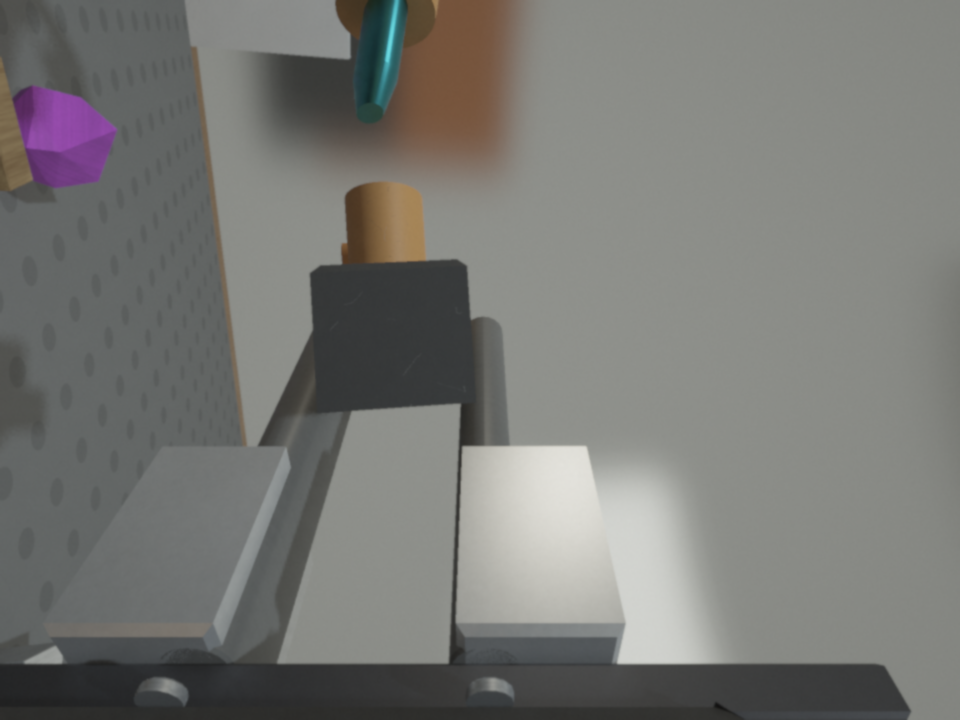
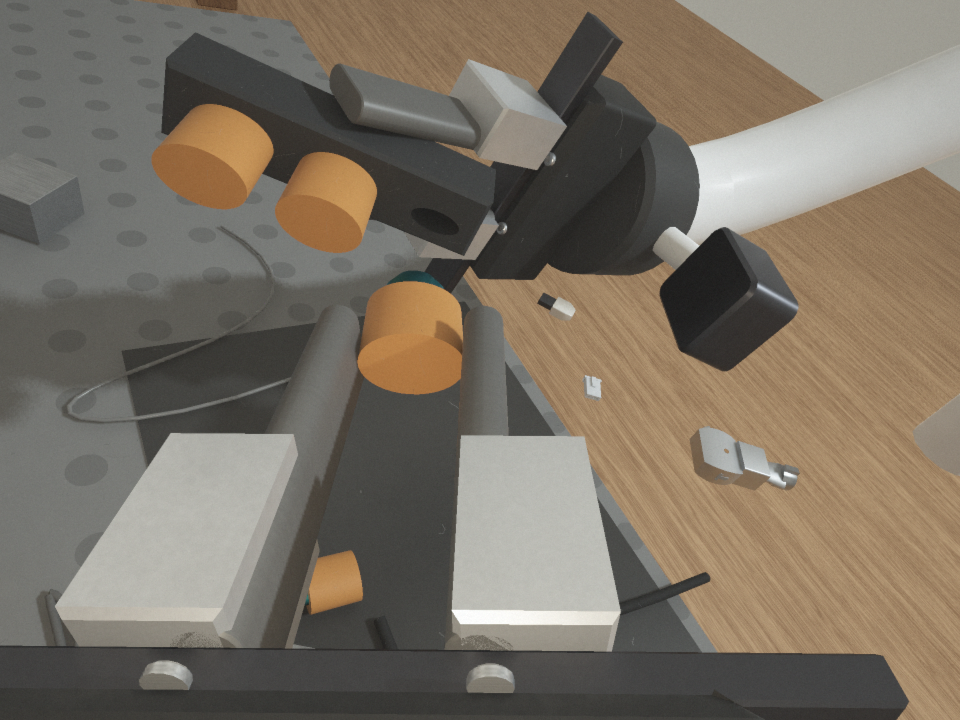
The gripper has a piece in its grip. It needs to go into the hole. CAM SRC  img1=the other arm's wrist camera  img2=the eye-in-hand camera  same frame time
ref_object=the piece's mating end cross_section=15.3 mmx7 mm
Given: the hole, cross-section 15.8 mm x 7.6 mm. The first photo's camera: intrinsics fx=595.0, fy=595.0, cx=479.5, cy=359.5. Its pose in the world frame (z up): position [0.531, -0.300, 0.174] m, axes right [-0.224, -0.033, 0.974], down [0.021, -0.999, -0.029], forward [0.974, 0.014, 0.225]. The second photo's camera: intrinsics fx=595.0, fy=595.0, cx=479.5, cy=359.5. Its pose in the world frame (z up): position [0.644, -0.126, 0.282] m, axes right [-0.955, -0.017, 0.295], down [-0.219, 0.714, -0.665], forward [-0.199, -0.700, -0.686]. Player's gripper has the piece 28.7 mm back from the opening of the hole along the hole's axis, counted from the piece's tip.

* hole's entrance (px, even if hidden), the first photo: (379, 278)
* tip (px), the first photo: (369, 113)
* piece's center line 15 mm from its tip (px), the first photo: (383, 27)
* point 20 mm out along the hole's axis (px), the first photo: (372, 158)
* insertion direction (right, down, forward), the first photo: [0.07, 1.00, -0.04]
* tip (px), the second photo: (416, 277)
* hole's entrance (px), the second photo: (435, 221)
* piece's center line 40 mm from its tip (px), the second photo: (411, 364)
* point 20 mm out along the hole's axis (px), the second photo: (427, 261)
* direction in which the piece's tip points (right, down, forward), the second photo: [-0.06, -0.59, 0.80]
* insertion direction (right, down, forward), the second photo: [0.06, -0.72, 0.69]
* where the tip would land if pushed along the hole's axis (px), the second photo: (428, 219)
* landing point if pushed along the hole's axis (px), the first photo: (379, 280)

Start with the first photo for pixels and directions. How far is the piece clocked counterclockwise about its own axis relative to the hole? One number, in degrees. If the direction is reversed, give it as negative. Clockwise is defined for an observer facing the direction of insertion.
17

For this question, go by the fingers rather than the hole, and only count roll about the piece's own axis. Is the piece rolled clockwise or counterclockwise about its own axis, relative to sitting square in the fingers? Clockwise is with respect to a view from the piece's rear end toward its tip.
clockwise

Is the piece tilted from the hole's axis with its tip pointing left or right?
left

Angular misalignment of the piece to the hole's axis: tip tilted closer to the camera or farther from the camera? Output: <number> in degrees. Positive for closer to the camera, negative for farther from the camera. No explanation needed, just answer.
-3

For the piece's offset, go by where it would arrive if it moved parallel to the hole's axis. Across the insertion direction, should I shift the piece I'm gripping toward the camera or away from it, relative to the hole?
I should shift it toward the camera.

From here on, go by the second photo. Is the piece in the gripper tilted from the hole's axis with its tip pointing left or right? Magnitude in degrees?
left, 4 degrees
